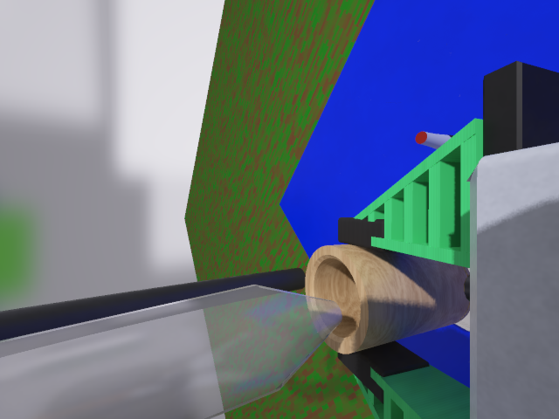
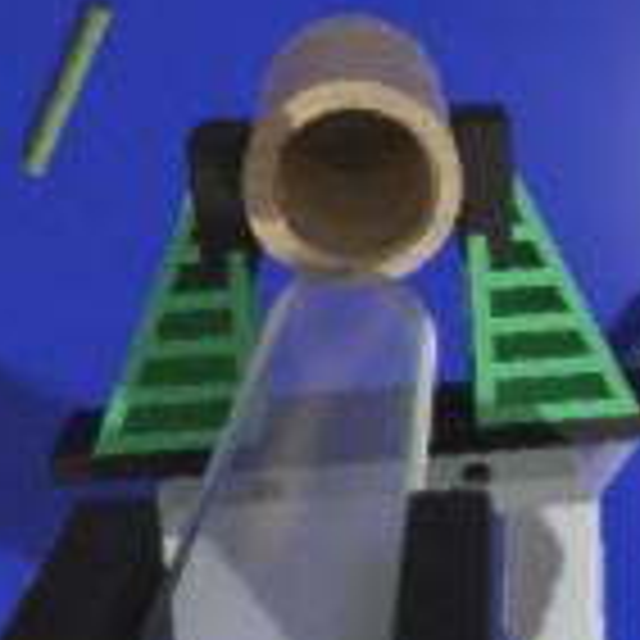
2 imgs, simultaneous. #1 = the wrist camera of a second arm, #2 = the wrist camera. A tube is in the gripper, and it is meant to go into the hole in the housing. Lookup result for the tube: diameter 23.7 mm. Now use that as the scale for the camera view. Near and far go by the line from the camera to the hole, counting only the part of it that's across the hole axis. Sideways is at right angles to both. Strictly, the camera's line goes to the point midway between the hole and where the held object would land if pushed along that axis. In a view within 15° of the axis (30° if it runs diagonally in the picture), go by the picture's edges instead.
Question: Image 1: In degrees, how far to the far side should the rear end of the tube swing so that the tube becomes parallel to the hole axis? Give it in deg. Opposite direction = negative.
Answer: -3
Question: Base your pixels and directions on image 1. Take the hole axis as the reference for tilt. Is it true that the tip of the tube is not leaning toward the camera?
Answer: No
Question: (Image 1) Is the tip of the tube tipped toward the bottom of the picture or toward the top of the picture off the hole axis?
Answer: Up
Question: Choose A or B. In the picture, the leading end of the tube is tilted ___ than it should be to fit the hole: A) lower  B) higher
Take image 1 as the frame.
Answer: B
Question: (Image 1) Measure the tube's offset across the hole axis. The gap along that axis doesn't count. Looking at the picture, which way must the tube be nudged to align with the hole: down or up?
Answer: Up
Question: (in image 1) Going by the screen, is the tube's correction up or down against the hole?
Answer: The correction is up on the screen.
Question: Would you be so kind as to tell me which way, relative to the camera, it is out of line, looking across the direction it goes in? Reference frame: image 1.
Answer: Toward the camera
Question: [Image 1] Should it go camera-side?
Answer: No.
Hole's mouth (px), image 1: (331,296)
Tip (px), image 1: (335,312)
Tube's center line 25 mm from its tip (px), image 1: (248,338)
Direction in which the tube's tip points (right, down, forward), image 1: [0.91, -0.09, 0.40]
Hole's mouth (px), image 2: (352,187)
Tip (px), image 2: (364,284)
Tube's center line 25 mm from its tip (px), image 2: (347,357)
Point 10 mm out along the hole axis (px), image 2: (352,209)
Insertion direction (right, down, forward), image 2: [-0.08, -0.31, 0.95]
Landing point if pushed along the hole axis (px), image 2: (364,264)
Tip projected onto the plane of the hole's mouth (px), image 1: (358,307)
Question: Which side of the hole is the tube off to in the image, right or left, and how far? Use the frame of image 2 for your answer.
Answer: Right, 2 mm
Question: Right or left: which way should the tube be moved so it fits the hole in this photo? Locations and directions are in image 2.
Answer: left
